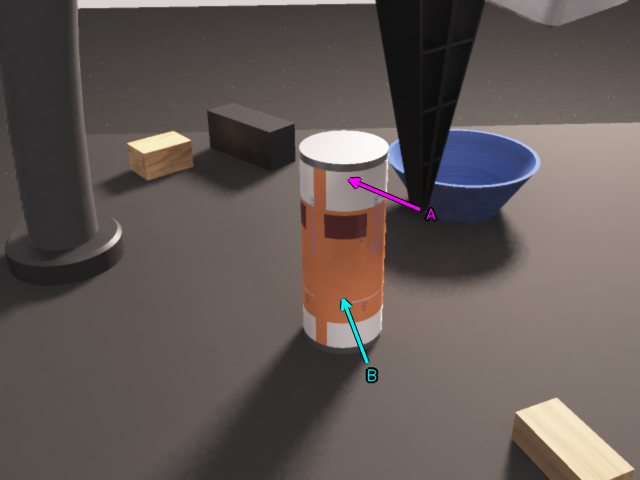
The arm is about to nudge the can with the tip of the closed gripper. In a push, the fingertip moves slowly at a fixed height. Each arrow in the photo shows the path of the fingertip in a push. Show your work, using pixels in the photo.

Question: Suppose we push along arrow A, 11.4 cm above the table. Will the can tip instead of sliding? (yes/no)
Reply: Center of mass: [343, 244]
Path: [418, 209] to [350, 180]
The push is 11.4 cm up, and the edge of the base is 2.6 cm past the center of mass.
Tipping takes table friction over about 0.2, and most tables have more.
Answer: yes
